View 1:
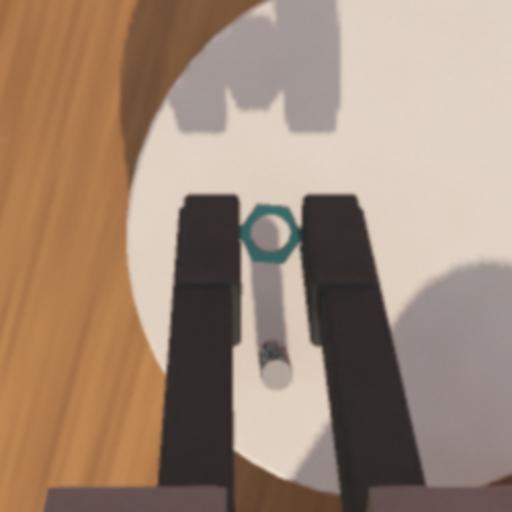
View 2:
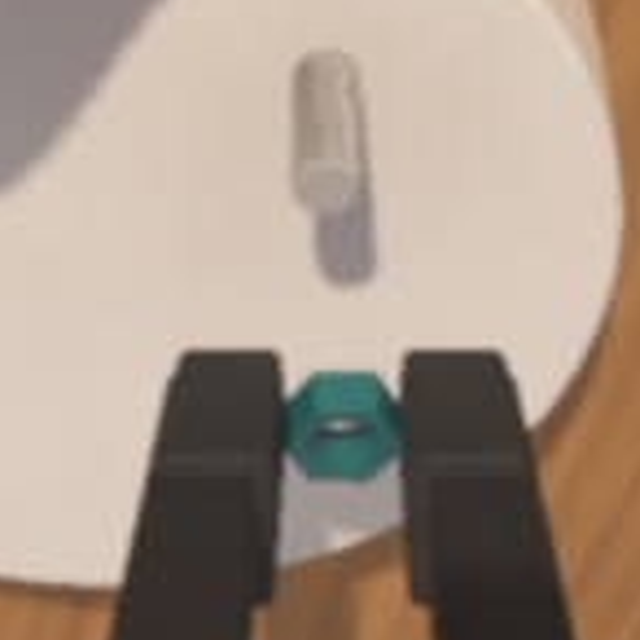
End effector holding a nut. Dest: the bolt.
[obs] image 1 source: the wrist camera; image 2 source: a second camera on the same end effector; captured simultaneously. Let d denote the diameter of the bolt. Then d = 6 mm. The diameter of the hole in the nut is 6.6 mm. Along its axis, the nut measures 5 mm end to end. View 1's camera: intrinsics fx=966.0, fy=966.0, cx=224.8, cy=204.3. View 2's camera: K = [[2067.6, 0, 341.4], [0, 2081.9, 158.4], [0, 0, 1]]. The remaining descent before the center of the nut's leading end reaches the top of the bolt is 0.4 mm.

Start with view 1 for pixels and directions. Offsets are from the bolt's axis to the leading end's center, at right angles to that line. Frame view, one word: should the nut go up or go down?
down
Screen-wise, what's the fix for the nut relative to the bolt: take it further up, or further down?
Take it further down on the screen.
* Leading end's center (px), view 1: (270, 231)
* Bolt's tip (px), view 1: (277, 375)
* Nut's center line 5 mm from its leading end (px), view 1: (270, 234)
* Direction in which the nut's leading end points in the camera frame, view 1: [0.05, -0.07, 1.00]
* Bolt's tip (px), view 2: (325, 190)
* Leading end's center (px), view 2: (340, 403)
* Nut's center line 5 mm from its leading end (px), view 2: (343, 446)
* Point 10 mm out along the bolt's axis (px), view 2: (324, 276)
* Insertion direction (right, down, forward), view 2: [0.00, -0.66, 0.75]
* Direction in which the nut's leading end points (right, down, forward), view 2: [-0.05, -0.68, 0.73]
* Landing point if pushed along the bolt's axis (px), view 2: (340, 399)
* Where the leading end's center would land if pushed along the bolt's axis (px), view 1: (270, 231)
